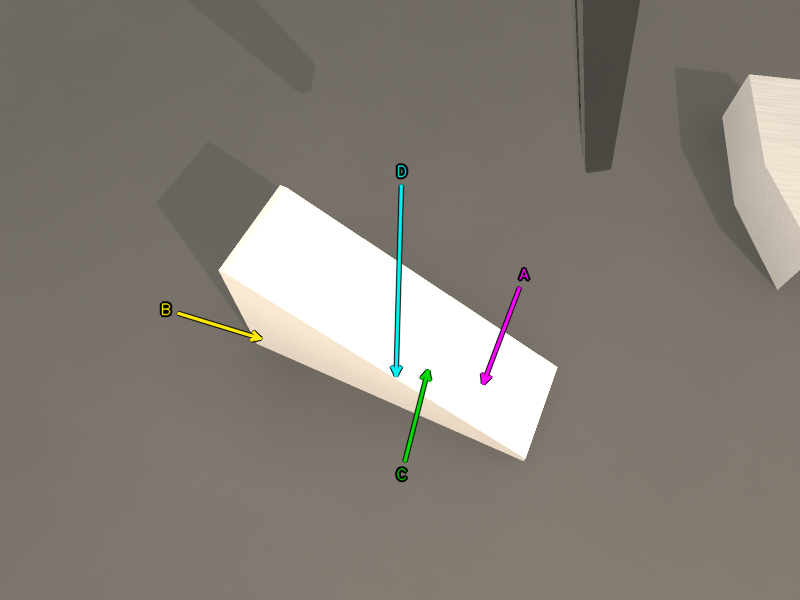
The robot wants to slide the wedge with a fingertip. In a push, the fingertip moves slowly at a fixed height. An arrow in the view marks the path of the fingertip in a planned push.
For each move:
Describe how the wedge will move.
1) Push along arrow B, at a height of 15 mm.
It slides along with almost no turn.
